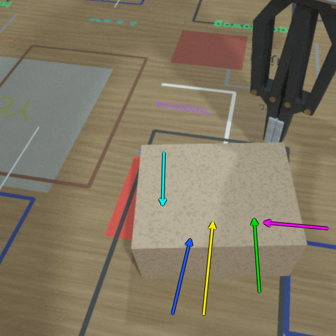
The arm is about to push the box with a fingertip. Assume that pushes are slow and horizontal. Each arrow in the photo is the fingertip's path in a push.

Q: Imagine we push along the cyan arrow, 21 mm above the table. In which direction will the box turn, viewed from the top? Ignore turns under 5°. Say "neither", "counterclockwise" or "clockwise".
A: counterclockwise
